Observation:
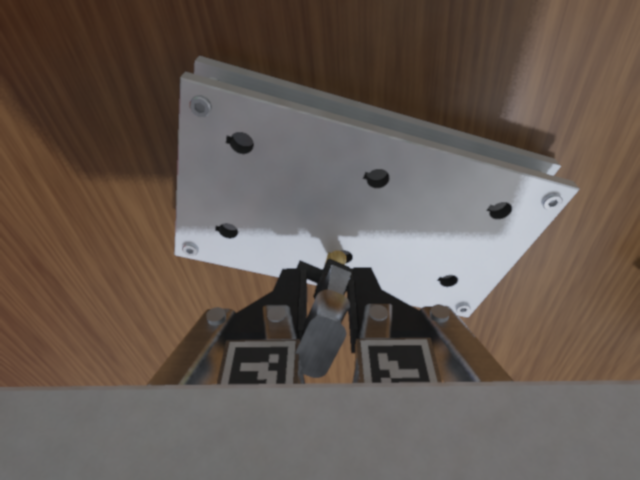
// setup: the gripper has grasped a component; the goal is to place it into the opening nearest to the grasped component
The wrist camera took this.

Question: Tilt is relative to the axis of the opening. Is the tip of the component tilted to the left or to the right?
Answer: The tip is tilted to the right.
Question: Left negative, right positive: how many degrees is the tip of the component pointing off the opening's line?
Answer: 5°
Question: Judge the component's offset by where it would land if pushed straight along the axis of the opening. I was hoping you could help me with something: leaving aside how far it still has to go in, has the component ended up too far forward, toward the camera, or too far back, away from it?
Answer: forward
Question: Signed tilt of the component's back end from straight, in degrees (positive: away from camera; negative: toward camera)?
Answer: -20°
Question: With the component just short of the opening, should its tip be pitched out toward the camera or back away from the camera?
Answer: Out toward the camera
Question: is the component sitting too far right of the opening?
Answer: no
